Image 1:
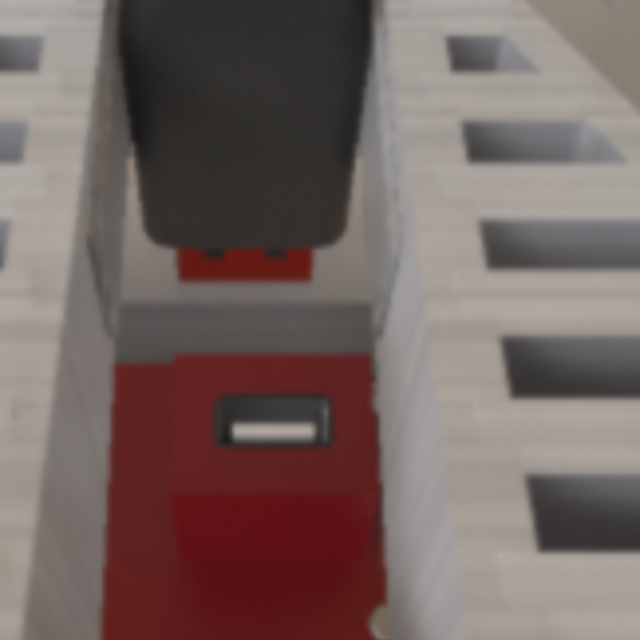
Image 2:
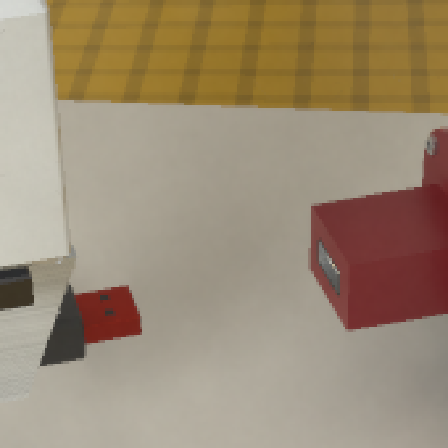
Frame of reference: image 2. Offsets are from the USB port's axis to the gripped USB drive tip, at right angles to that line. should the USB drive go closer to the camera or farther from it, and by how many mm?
farther from the camera, 2.9 mm

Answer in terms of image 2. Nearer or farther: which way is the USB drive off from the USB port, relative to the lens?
Nearer

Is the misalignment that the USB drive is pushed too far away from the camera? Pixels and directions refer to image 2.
No

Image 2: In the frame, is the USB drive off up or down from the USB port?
down
